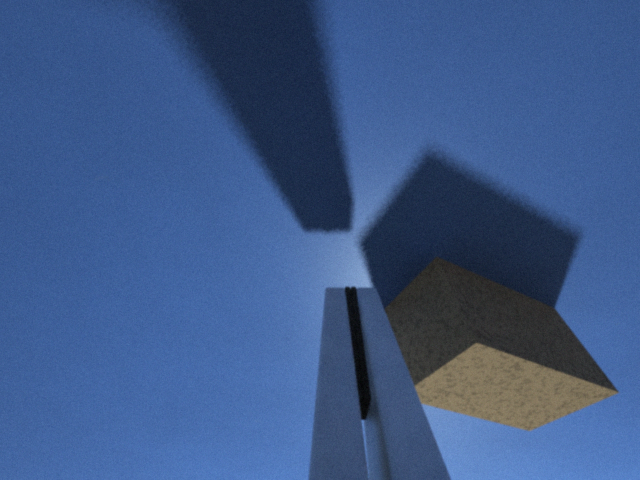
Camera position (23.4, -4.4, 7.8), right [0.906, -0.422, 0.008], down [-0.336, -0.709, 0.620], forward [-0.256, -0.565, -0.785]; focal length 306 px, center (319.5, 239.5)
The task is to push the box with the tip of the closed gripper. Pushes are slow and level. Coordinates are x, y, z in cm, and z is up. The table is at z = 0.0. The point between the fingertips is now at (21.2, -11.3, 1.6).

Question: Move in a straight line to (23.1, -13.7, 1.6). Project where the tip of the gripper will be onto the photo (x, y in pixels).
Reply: (428, 325)

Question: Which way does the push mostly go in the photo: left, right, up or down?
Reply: right

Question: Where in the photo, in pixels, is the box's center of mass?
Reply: (485, 347)

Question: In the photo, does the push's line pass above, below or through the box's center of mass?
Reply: Through it

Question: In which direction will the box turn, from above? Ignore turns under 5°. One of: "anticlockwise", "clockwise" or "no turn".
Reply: no turn

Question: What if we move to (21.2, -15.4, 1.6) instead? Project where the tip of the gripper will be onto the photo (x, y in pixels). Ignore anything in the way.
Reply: (389, 363)

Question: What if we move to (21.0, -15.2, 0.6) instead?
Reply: (378, 337)
